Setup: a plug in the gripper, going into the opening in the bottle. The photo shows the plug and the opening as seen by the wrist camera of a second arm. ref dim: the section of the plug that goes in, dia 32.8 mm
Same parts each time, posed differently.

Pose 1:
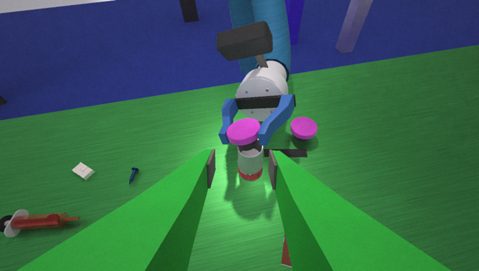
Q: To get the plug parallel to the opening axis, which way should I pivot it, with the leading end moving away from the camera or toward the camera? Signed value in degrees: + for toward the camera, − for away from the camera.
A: -12
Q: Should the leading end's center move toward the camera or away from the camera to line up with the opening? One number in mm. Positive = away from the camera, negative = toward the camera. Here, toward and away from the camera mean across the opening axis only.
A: -1.5

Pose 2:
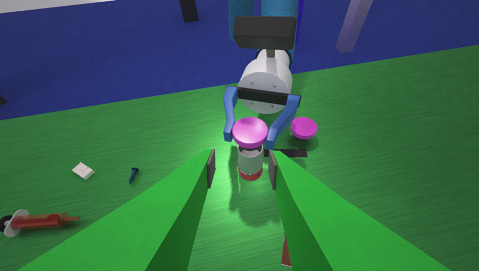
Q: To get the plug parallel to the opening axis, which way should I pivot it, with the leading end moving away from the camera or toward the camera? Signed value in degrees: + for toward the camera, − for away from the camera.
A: 0
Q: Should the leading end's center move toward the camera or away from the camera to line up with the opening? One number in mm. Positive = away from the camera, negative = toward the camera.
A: 0.0

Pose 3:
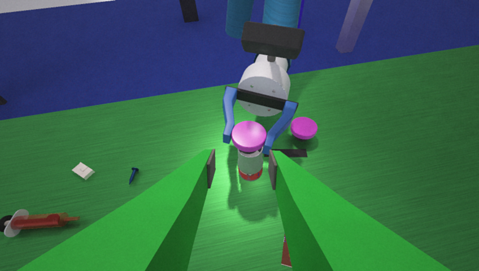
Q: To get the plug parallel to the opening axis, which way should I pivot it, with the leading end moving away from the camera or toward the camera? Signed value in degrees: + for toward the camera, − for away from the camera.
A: 1
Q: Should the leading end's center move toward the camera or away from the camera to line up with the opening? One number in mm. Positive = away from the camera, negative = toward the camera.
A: -0.7

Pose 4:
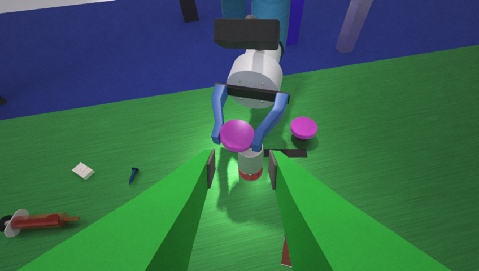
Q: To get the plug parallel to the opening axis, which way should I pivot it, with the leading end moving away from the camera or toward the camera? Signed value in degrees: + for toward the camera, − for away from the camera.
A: 7
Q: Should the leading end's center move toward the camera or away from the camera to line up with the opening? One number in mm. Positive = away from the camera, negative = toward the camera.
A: -3.4
